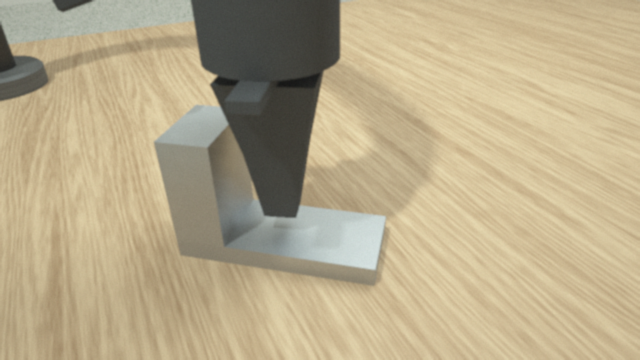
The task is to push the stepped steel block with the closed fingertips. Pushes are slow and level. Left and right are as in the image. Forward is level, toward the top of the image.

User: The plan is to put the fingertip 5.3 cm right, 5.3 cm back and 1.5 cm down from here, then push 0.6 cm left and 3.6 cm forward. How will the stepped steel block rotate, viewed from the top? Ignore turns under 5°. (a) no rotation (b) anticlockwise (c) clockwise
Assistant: b
